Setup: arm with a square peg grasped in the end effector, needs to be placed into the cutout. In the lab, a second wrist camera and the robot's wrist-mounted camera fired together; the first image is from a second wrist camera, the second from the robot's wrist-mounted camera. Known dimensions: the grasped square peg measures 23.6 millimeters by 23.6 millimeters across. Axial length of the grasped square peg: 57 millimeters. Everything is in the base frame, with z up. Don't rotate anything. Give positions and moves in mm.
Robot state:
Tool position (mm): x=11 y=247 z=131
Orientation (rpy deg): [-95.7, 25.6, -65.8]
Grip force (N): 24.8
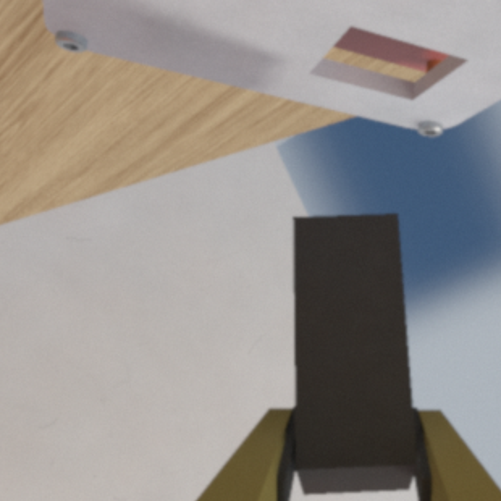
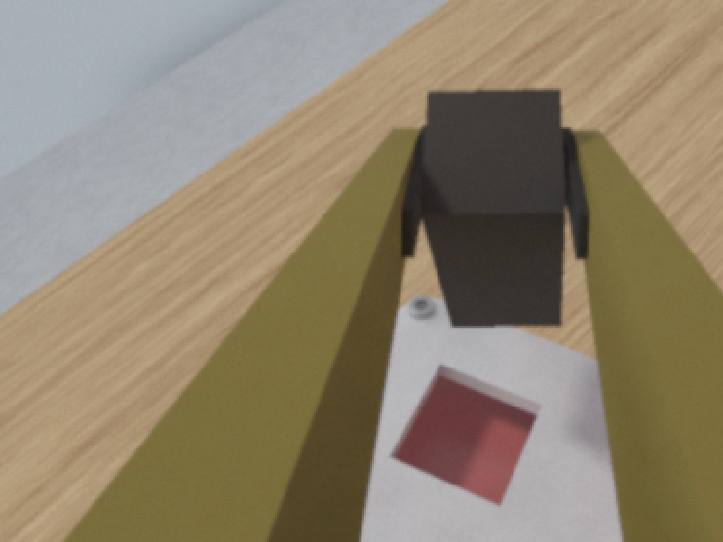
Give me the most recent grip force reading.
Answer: 24.8 N
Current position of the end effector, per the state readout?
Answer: x=11 y=247 z=131
